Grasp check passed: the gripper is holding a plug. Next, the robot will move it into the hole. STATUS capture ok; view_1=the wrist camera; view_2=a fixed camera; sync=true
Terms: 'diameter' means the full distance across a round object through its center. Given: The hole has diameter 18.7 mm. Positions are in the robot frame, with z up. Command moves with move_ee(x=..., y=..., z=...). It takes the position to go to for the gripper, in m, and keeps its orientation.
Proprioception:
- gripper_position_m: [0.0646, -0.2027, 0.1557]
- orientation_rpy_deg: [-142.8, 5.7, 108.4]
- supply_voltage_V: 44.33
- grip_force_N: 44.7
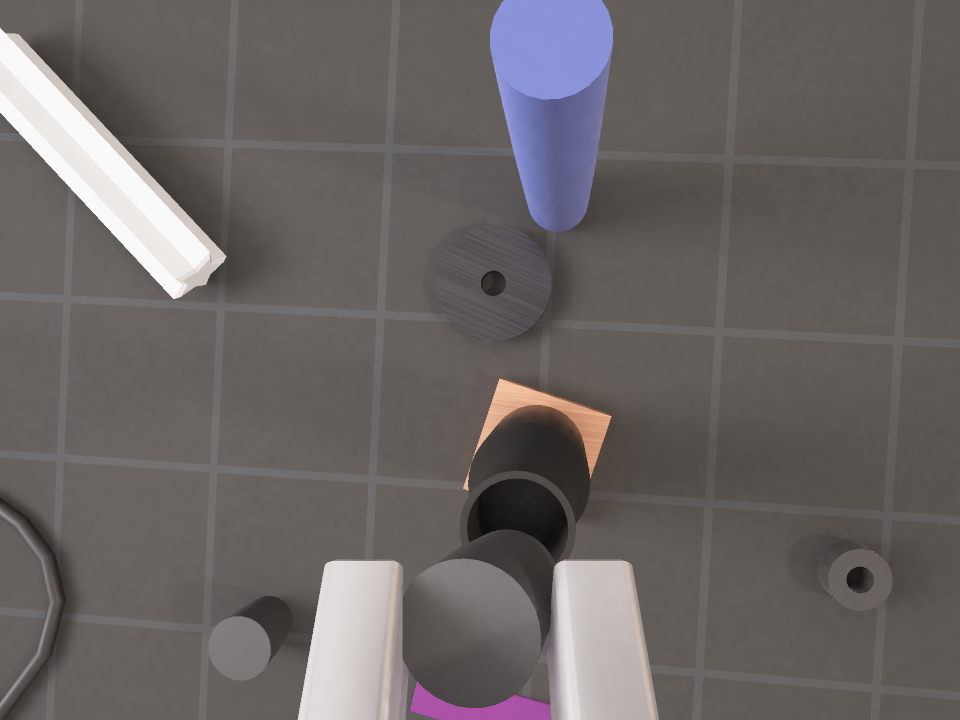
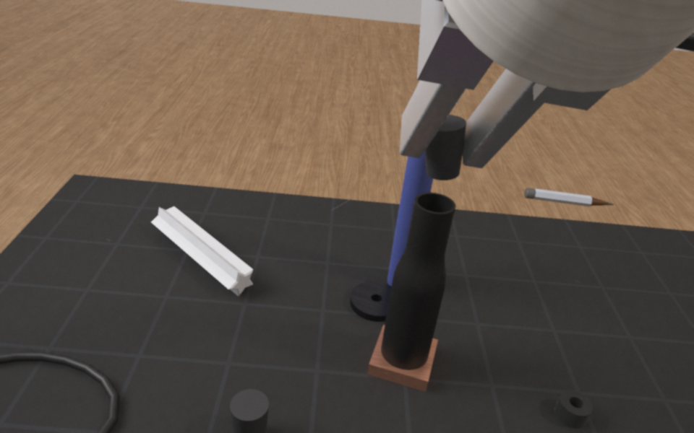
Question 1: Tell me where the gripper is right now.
[0.0646, -0.2027, 0.1557]
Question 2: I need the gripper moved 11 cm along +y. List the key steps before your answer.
Now at [0.0646, -0.2027, 0.1557]
Move by [0.0000, 0.1100, 0.0000]
x: 0.0646 + 0.0000 = 0.0646
y: -0.2027 + 0.1100 = -0.0927
z: 0.1557 + 0.0000 = 0.1557
So: move_ee(x=0.0646, y=-0.0927, z=0.1557)
